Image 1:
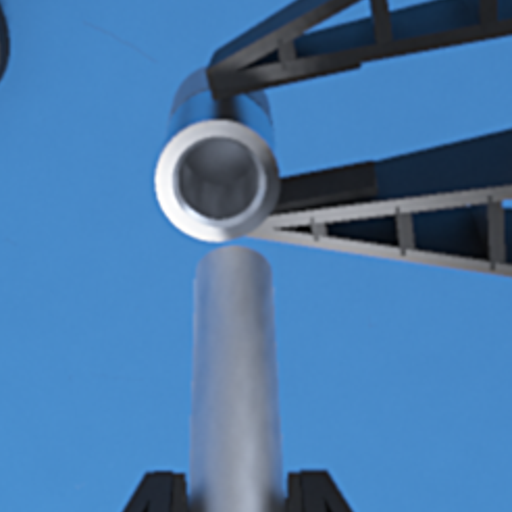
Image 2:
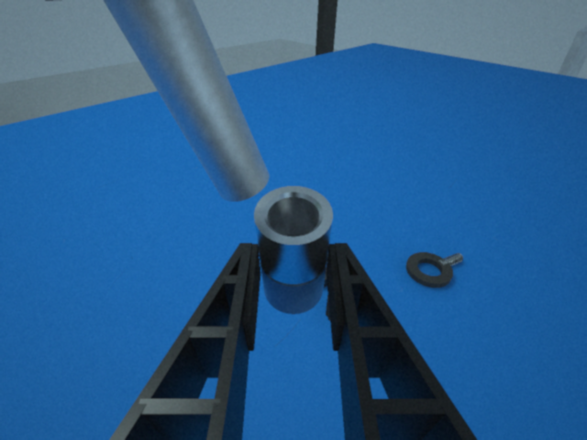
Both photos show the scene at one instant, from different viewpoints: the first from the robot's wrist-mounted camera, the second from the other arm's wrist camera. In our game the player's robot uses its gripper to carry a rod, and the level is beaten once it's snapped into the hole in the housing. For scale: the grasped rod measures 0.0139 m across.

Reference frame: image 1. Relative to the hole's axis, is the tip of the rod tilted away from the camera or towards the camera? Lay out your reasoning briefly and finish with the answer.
If it were straight, the rod would be seen about 27° from end-on
It's seen about 44° from end-on
Its tail end leans 44 - 27 = 17° away from the camera, so its tip points towards the camera
Answer: Towards
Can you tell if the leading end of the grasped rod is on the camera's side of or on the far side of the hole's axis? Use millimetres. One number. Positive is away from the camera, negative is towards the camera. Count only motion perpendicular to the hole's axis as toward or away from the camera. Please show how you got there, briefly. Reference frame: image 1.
Image 1: tip at (233, 275), hole at (218, 183)
Image 2: tip at (244, 183), hole at (293, 213)
Let g be the gap along the axis, d the offset away from image 1's camera, and s the offset to the right in image 1
s ≈ 3.0 mm
In image 1 it looks 15.8 mm out along the axis: 0.35 g + 0.94 d - 0.03 s = 15.8
In image 2 it looks 7.9 mm out along the axis: 0.67 g + 0.18 d - 0.72 s = 7.9
Solving: g = 11.6 mm, d = 12.6 mm
Answer: 12.6
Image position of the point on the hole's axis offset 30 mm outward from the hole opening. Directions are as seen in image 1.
(215, 255)
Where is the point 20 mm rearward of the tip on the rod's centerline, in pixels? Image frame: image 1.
(234, 360)
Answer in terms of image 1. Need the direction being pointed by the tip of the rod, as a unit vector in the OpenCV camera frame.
[-0.01, -0.80, 0.60]
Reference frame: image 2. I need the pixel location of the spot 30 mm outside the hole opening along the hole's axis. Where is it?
(293, 122)
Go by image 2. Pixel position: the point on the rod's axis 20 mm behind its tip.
(209, 115)
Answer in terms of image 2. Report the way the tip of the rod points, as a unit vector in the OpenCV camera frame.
[0.28, 0.67, 0.69]
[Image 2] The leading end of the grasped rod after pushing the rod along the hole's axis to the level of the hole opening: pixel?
(248, 212)
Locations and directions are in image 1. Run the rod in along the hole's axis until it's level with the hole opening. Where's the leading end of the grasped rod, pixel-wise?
(233, 247)
